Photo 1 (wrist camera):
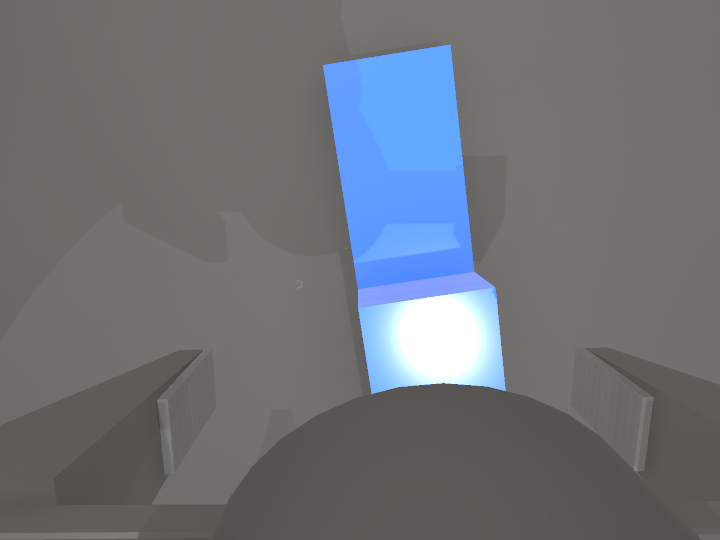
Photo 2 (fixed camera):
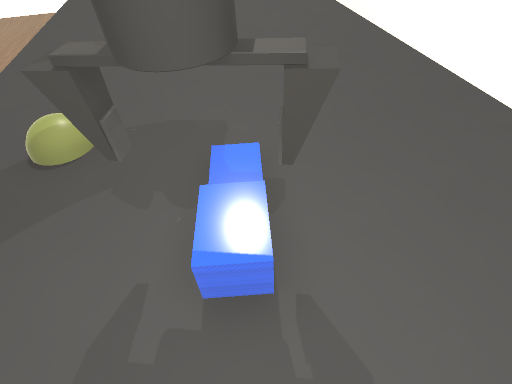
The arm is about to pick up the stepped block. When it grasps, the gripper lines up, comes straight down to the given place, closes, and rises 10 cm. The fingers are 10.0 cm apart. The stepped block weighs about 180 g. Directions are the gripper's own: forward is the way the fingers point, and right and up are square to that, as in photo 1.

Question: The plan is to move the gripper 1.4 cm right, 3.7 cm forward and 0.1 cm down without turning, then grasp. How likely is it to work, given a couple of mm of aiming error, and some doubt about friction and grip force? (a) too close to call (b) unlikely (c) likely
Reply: a
